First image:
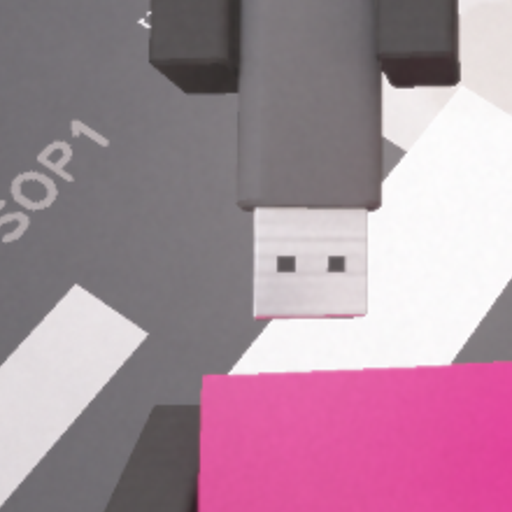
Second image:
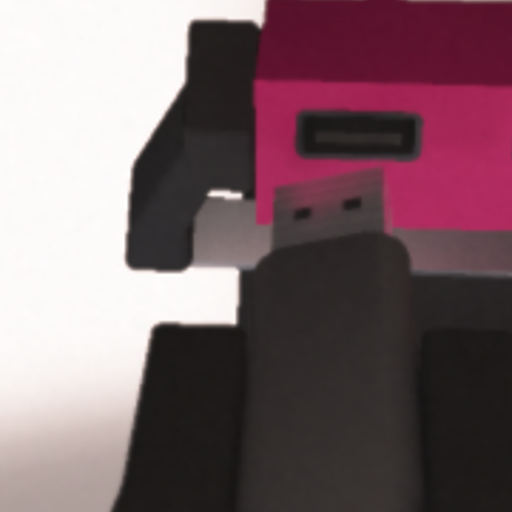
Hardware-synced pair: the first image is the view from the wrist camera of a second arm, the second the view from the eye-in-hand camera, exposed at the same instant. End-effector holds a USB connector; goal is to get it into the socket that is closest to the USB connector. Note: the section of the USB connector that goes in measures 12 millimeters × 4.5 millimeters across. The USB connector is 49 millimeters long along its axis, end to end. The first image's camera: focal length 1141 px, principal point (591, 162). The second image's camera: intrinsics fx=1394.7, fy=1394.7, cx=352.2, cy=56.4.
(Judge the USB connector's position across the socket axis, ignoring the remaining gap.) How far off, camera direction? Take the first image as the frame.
2.7 mm too close to the camera.
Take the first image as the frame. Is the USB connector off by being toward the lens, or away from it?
Toward the lens, 2.7 mm.
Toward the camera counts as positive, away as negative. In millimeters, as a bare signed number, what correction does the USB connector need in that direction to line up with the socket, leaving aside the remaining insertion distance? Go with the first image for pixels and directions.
-2.7
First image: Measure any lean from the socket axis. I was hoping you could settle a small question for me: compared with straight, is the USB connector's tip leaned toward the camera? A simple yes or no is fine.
No
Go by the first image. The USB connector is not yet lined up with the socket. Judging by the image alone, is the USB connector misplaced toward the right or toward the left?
Toward the left
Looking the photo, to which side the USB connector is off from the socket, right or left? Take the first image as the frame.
Left
